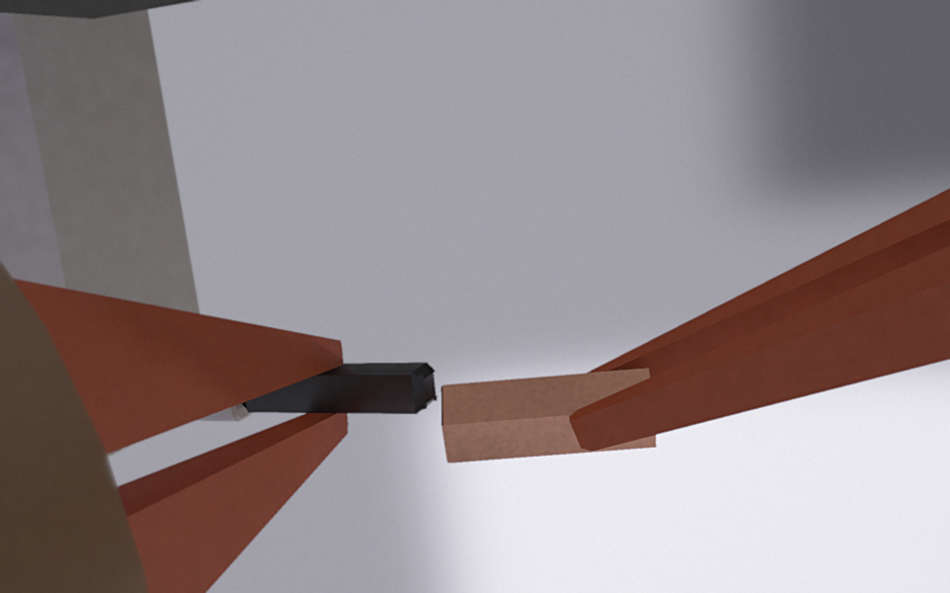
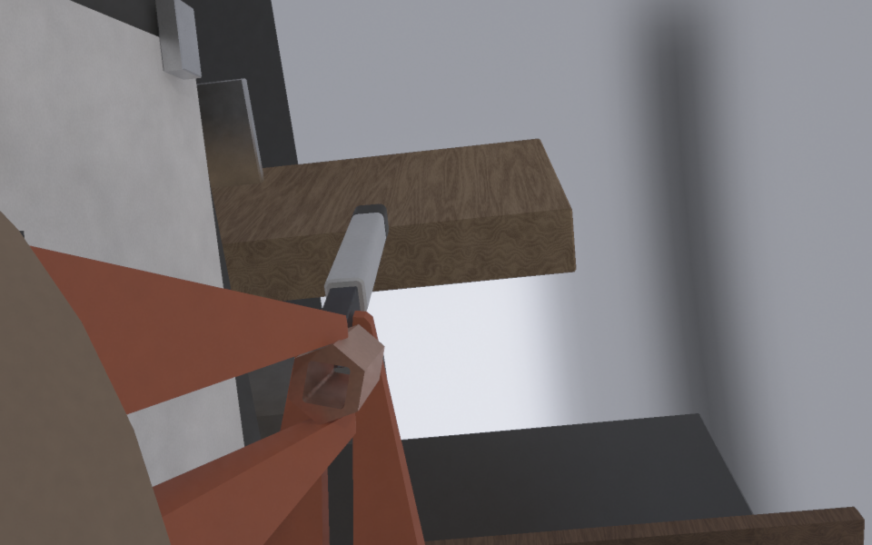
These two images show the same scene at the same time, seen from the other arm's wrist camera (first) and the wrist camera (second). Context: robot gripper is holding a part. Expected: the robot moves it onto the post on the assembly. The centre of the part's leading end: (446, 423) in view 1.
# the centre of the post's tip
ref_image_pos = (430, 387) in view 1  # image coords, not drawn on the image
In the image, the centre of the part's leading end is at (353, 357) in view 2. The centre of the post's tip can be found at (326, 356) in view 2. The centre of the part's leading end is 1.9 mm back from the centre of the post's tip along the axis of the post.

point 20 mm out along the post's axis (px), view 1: (561, 387)
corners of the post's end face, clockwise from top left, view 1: (421, 375), (434, 366), (438, 399), (425, 410)
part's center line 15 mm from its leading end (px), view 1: (547, 414)
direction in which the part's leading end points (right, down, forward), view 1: [-0.99, 0.09, 0.07]
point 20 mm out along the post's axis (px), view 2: (310, 405)
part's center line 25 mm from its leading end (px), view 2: (331, 379)
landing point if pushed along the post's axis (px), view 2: (354, 353)
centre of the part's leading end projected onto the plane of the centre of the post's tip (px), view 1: (434, 422)
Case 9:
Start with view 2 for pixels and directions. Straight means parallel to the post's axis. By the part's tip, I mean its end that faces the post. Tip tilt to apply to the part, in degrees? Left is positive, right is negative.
+6°
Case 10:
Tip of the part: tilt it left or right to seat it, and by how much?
Left by 6°
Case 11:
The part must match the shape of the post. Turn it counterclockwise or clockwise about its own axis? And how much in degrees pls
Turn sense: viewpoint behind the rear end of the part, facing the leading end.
counterclockwise, 15°
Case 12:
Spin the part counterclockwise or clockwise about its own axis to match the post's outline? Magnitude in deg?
counterclockwise, 15°
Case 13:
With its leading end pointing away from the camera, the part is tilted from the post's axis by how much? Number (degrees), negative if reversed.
16
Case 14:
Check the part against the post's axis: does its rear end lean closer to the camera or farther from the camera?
closer
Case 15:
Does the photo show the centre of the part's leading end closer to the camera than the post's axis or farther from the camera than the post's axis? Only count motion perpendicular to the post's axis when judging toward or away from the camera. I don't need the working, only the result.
closer
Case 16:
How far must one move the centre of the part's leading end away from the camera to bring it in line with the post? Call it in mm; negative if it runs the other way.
2
